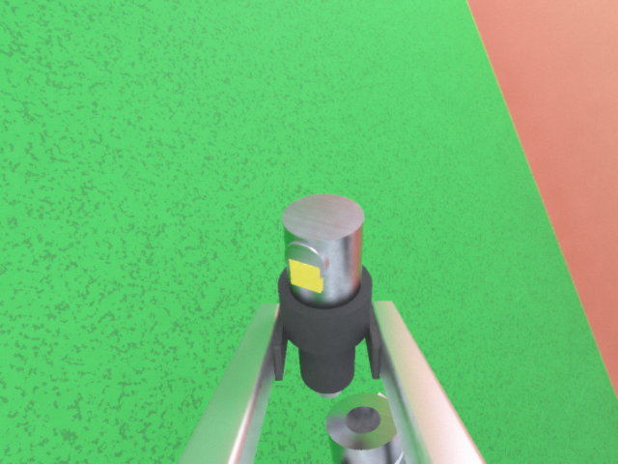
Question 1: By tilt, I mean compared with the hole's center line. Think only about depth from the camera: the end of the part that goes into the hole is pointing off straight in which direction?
Away from the camera
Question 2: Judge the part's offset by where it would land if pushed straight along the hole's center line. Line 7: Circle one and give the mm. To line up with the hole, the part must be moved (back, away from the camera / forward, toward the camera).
Forward, toward the camera, 7.8 mm
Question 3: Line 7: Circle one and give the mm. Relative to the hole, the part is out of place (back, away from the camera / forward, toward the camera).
Back, away from the camera, 7.8 mm
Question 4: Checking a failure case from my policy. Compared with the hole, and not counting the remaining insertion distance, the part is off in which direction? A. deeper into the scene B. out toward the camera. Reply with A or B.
A
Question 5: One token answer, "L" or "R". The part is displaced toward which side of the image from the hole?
L
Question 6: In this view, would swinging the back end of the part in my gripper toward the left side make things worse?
No
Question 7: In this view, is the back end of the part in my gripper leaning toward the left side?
No
